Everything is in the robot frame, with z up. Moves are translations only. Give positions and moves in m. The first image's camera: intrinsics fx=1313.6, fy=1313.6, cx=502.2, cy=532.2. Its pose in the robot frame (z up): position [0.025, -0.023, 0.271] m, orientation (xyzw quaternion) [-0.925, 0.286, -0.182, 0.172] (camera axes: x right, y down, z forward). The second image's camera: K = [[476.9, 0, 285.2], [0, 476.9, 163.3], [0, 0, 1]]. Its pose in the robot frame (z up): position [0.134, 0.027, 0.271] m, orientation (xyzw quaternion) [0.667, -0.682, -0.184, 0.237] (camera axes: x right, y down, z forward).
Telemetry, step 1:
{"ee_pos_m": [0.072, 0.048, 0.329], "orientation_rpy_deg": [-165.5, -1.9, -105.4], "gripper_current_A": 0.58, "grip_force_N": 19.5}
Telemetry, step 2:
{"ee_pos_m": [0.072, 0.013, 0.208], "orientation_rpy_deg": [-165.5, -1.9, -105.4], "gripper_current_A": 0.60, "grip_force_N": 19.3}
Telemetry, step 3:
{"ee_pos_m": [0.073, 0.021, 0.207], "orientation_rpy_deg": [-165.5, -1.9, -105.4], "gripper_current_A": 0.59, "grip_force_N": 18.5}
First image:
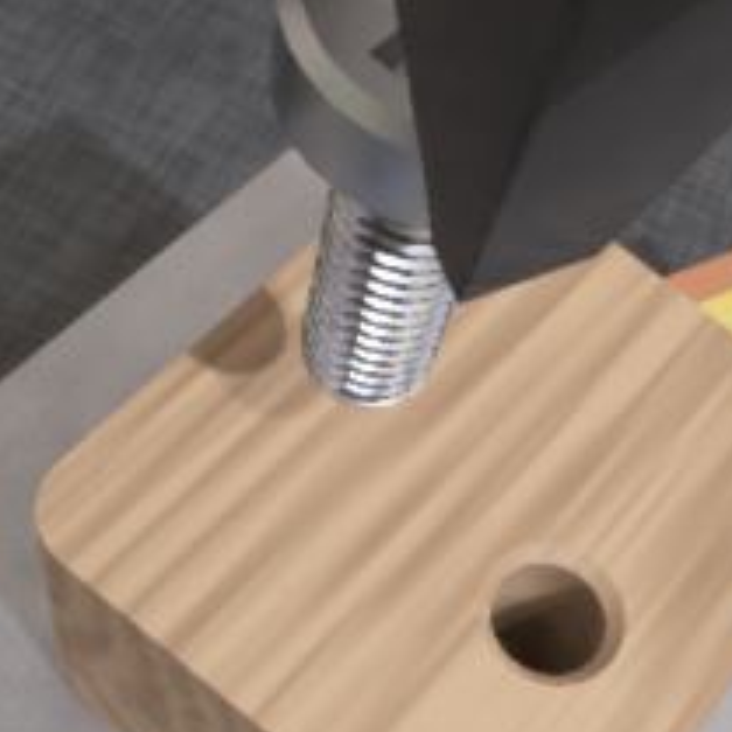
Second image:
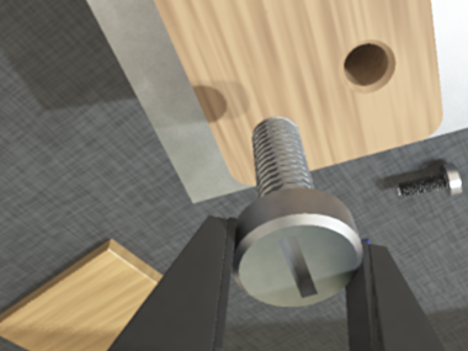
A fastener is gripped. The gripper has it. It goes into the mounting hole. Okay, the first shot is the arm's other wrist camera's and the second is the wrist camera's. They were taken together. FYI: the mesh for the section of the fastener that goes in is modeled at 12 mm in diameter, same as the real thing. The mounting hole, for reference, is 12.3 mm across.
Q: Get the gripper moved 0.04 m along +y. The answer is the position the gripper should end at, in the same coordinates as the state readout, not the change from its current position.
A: [0.073, 0.061, 0.207]

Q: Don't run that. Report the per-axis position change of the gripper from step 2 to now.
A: [0.001, 0.008, -0.001]

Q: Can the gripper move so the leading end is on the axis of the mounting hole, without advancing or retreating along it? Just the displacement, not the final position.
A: [0.009, -0.026, 0.000]
